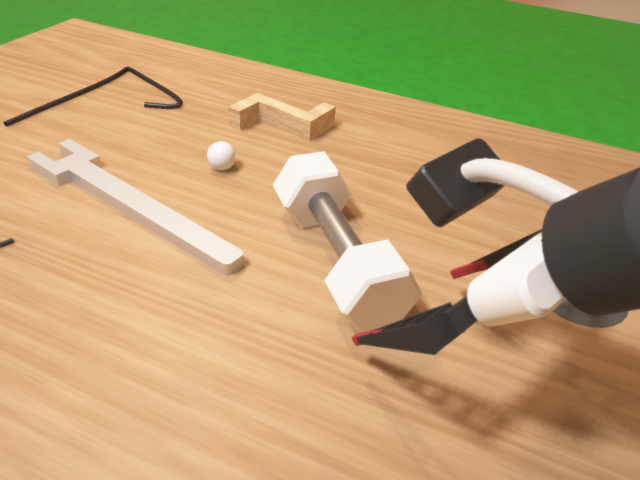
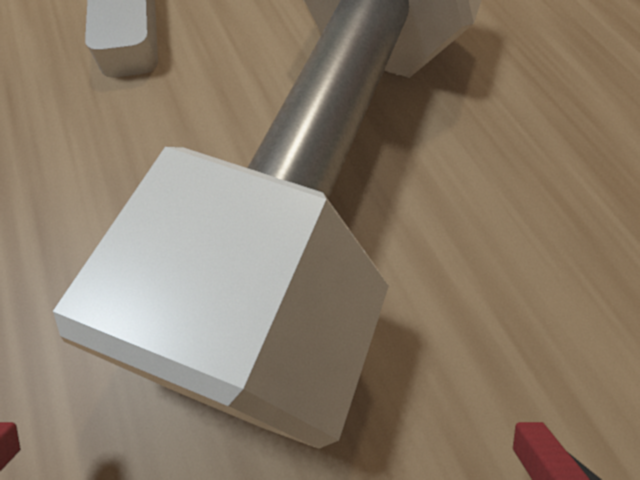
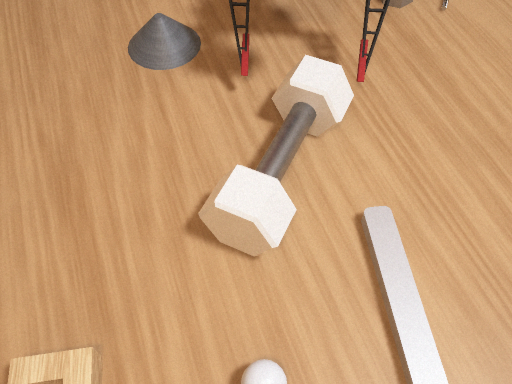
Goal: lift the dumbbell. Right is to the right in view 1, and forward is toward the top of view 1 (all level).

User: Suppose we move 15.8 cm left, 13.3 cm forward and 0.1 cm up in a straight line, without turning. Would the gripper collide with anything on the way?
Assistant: Yes.
